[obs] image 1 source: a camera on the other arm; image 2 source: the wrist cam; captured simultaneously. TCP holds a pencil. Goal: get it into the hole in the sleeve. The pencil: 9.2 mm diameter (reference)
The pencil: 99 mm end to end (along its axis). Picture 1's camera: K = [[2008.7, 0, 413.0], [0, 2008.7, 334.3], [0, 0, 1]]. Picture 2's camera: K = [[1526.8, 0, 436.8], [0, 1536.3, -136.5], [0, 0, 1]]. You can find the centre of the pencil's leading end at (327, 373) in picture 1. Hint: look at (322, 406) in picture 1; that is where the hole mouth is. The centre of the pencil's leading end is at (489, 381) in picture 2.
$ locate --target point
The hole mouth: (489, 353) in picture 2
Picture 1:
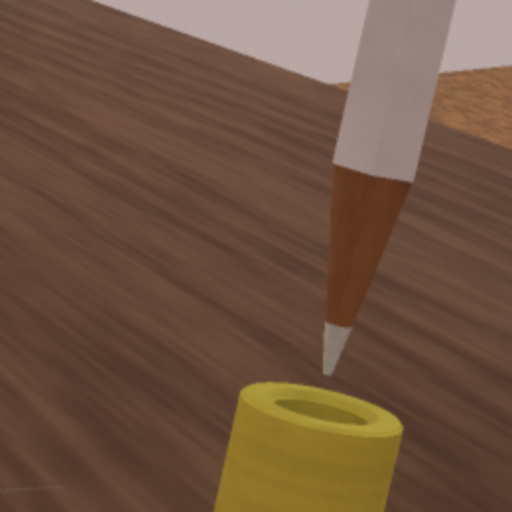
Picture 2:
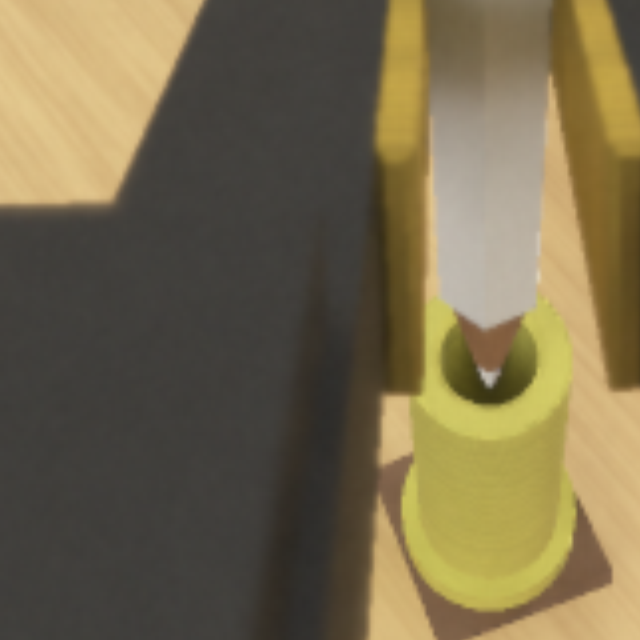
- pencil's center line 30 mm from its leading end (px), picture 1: (395, 76)
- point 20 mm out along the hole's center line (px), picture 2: (489, 254)
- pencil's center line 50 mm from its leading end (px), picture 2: (490, 79)
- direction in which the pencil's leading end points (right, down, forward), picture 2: [0.02, 0.67, 0.75]
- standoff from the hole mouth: 2.5 mm
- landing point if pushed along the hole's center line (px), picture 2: (489, 391)
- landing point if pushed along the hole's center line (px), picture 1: (321, 397)

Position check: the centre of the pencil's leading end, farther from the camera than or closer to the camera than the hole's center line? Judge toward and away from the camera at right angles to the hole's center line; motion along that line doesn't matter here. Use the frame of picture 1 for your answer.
farther

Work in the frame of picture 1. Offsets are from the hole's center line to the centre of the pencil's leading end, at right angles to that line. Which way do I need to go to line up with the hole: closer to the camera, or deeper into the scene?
Closer to the camera.

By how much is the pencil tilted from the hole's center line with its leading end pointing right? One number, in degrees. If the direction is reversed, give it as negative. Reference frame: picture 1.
0

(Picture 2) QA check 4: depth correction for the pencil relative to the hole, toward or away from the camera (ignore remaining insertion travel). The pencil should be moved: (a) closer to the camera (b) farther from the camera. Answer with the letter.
b
